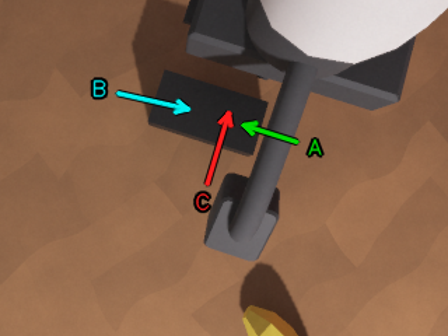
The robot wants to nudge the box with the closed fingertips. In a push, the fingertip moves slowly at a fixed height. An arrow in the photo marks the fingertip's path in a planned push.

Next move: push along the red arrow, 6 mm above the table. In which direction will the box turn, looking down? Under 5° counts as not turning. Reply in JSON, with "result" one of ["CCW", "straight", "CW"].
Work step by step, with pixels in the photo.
The push goes from (207, 183) to (228, 113).
In the photo, it goes mostly up.
The center of mass is at (207, 113).
The push's line passes right of the center of mass.
Pushing up, right of the center of mass, turns it counterclockwise.
Answer: {"result": "CCW"}
